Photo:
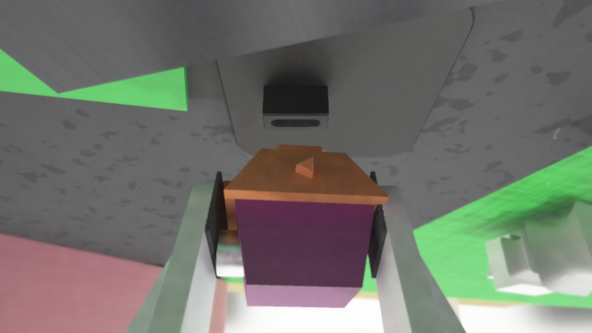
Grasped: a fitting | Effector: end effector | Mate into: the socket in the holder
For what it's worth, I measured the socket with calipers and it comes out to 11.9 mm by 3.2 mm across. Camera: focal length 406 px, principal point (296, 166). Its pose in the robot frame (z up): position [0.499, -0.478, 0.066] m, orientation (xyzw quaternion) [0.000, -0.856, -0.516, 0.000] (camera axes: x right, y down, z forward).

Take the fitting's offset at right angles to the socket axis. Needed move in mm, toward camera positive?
-2 mm

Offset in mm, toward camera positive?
2 mm

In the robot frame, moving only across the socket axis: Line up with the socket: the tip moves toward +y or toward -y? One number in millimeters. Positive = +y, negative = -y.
2

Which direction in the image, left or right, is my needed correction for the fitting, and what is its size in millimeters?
Left, 1 mm

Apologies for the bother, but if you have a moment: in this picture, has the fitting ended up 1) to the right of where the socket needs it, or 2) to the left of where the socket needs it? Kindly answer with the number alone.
1

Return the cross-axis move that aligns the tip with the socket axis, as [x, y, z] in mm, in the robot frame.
[0.8, 2.4, 0.0]

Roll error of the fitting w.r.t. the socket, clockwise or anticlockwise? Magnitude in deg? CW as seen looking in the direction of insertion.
5° clockwise

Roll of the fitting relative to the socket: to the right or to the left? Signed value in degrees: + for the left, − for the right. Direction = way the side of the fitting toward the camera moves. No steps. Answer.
-5

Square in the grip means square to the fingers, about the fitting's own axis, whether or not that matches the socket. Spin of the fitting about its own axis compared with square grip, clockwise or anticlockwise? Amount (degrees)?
5° clockwise

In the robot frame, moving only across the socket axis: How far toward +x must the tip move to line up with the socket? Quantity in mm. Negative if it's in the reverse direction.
1

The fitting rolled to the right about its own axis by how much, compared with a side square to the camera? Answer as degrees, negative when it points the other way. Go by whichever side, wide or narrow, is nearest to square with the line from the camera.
6

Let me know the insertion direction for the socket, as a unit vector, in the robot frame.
[0.00, 0.00, -1.00]

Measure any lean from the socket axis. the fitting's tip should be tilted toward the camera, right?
yes

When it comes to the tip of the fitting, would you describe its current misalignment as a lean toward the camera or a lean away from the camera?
Away
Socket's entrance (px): (295, 123)
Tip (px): (299, 148)
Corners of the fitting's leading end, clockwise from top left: (276, 144), (322, 146), (321, 151), (276, 149)
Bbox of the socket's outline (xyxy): [270, 119, 320, 126]
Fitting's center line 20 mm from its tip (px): (299, 231)
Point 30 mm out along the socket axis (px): (295, 245)
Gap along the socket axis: 8 mm
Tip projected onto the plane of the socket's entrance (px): (299, 117)
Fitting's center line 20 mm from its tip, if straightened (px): (300, 233)
